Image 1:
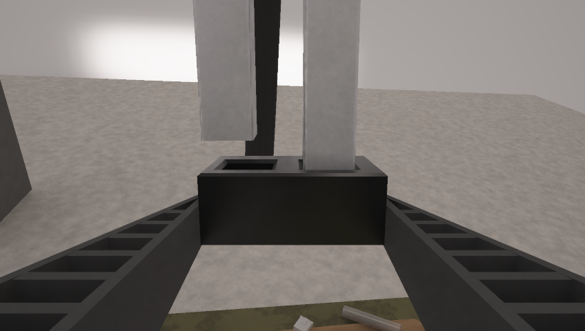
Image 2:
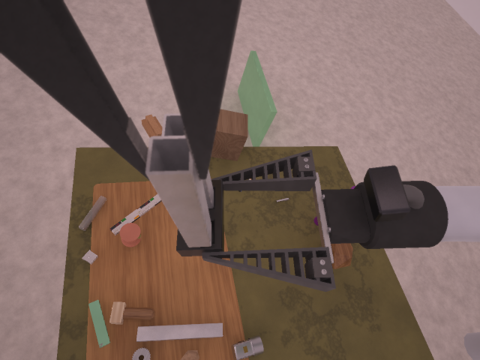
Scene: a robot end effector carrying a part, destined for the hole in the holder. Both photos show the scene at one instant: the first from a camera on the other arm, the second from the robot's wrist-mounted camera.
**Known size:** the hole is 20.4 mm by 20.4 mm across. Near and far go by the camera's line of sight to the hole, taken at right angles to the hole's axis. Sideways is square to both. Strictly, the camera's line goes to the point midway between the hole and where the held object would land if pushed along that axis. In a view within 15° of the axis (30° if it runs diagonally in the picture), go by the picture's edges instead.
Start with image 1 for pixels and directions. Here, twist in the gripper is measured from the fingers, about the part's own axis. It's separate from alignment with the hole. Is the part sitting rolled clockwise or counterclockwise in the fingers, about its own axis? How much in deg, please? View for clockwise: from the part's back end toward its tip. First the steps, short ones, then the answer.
Across its tip, its midline runs from [206, 137] to [255, 136]
Square in the fingers, that would run from [206, 136] to [255, 136]
So it's rolled about 1° counterclockwise
Answer: counterclockwise, 1°
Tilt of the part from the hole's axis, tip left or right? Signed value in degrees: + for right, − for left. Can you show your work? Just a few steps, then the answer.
Tip at [230, 136]
30 mm back along its center line: [227, 60]
If it were straight, that would be at [228, 60]
The difference has a component of 0.5 px left
At about 2.61 px/mm, that's 0.5 / 2.61 = 0.2 mm
Its back end leans asin(0.2 / 30) = 0° that way
Answer: 0
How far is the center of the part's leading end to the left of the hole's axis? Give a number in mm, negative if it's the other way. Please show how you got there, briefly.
Tip at [230, 136], hole at [248, 164]
Gap along the axis ≈ 11.3 mm
Pushed straight in, it lands at [231, 164]
Its miss has a component of 16.5 px left
Scale that way ≈ 2.45 px/mm
Offset = 16.5 / 2.45 = 6.7 mm
Answer: 6.7
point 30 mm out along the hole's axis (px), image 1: [246, 89]
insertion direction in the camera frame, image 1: [0.00, 0.98, 0.19]
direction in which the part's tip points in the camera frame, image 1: [0.00, 0.97, 0.23]
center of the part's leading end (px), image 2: [199, 235]
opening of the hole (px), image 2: [201, 231]
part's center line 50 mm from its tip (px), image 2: [192, 215]
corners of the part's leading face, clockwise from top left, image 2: [188, 224], [211, 223], [211, 246], [187, 247]
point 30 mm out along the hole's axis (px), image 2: [196, 220]
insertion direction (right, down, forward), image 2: [0.01, 0.45, 0.89]
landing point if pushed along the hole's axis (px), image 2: [201, 238]
